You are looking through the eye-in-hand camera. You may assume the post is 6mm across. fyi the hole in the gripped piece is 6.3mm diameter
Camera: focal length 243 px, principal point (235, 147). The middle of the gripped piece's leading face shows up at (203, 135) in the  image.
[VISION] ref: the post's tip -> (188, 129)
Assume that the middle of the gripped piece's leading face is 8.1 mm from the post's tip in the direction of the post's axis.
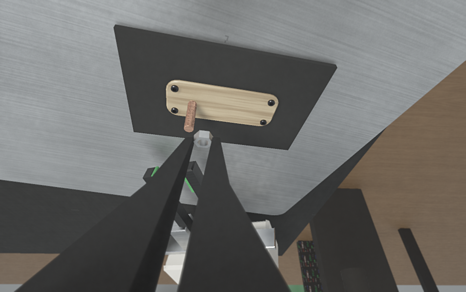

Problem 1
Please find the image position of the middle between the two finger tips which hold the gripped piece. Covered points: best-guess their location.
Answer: (203, 139)
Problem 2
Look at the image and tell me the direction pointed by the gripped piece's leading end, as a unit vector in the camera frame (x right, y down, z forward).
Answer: [-0.01, -0.82, 0.58]
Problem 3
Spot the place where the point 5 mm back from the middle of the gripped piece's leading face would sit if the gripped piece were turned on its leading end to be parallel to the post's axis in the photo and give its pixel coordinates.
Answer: (203, 142)
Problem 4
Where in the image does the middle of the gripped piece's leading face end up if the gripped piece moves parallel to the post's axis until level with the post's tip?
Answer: (204, 125)
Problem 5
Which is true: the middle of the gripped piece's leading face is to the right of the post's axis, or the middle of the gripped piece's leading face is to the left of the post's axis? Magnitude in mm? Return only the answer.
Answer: Right, 9 mm
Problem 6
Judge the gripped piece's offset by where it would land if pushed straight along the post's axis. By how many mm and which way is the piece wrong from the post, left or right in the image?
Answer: 9 mm right
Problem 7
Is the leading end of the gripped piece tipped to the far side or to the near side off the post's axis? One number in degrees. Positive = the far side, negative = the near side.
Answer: -3
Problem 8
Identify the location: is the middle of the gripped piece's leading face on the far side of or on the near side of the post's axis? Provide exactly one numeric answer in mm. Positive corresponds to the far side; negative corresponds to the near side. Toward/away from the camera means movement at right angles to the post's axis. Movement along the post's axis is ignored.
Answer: -5
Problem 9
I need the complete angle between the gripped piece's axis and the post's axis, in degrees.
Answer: 3 degrees
